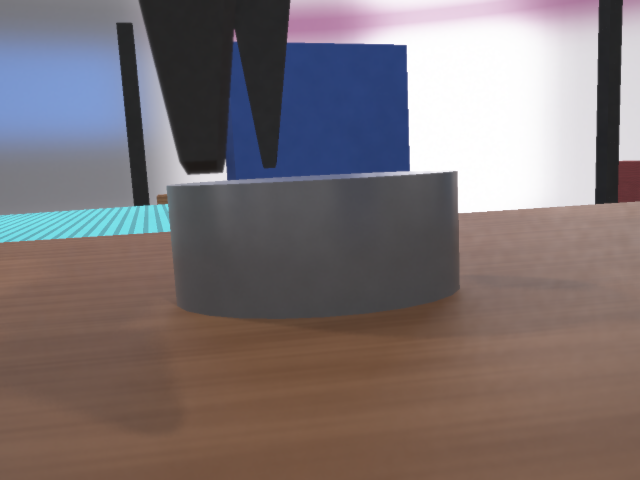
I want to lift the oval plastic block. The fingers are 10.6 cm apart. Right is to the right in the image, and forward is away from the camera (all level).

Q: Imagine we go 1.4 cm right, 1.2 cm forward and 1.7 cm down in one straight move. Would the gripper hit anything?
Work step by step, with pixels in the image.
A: Path of the gripper's tip: [252, 169] to [320, 234]
Height above the table: 4.0 cm to 2.3 cm
After 0.6 cm, a finger hits the oval plastic block at [276, 179].
Answer: Yes.
